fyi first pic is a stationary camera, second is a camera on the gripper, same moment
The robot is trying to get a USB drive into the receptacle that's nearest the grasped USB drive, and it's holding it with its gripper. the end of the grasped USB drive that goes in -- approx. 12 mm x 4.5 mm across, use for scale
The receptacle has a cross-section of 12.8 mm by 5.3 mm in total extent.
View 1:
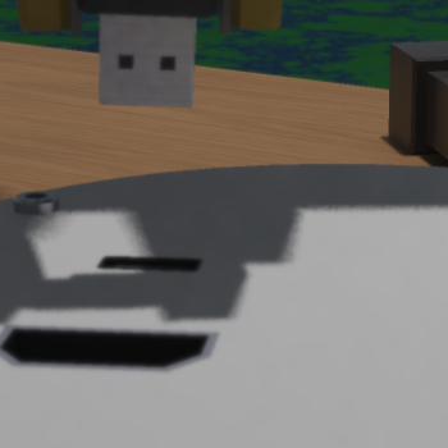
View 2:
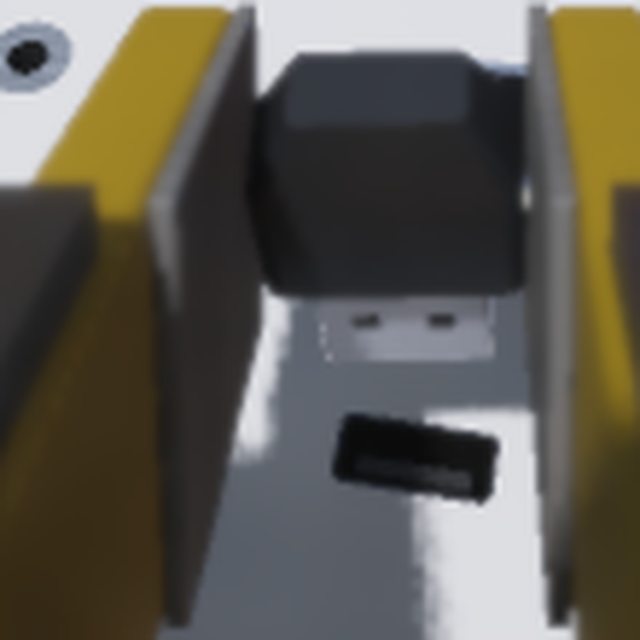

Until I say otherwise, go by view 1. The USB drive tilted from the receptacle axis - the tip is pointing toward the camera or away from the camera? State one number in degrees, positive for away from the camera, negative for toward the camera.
2
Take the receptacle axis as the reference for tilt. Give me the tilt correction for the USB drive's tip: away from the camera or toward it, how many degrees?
Toward the camera, 2°
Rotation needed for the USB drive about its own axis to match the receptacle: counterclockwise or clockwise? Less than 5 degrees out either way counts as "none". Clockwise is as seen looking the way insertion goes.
clockwise
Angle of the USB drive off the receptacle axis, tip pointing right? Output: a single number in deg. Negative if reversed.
-3
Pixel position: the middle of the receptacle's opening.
[150, 263]
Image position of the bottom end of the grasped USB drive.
[146, 102]
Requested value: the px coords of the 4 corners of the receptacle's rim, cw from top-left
[106, 256], [201, 259], [195, 271], [98, 268]
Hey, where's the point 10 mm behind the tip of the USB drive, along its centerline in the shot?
[147, 25]
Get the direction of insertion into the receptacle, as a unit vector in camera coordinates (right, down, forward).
[-0.01, 0.94, 0.33]
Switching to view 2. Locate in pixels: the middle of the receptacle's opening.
[416, 457]
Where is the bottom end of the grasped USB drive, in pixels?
[410, 334]
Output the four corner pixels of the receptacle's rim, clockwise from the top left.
[347, 415], [497, 439], [487, 501], [333, 476]
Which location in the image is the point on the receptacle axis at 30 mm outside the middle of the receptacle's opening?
[406, 276]
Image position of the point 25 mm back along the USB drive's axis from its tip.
[383, 130]
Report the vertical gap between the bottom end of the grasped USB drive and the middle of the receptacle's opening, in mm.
21.6 mm
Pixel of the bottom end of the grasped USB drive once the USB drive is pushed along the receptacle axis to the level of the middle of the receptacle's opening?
[417, 457]
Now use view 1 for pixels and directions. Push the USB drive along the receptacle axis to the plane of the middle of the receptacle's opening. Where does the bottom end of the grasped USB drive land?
[149, 263]
